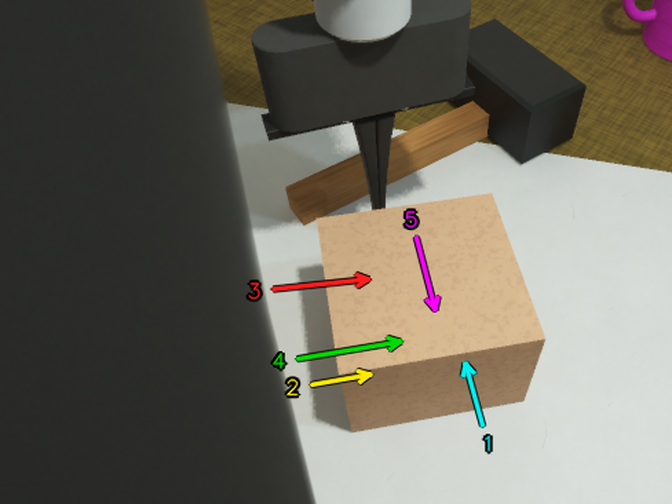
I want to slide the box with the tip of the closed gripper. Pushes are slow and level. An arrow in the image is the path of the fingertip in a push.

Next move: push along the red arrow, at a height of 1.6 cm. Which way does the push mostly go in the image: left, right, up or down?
right

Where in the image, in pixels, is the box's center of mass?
(422, 312)

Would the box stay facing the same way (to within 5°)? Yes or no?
No
